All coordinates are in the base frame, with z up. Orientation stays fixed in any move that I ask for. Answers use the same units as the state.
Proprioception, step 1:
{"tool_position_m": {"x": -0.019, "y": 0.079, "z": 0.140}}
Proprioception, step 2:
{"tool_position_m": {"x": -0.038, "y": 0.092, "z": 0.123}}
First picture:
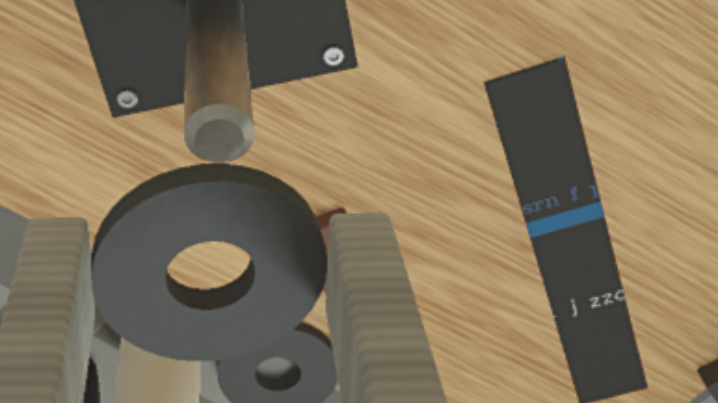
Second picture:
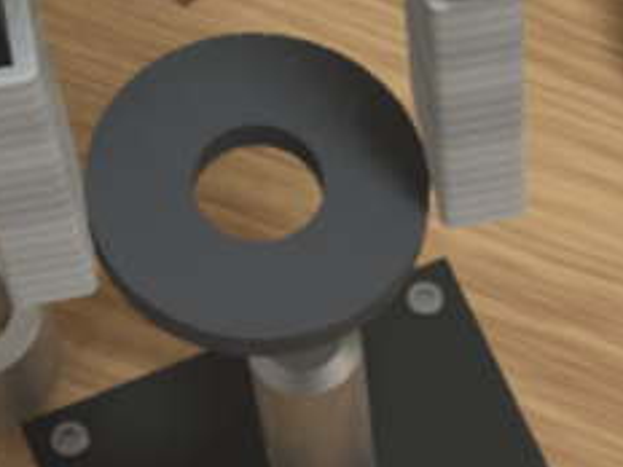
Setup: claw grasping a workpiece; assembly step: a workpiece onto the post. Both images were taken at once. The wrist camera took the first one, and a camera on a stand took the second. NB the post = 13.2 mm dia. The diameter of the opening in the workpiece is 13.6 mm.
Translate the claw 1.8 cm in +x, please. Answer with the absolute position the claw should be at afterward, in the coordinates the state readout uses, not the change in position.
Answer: {"x": -0.020, "y": 0.092, "z": 0.123}

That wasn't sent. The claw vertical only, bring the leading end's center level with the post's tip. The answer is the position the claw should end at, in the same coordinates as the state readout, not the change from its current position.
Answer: {"x": -0.038, "y": 0.092, "z": 0.091}

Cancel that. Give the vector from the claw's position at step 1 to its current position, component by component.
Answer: {"x": -0.019, "y": 0.013, "z": -0.017}
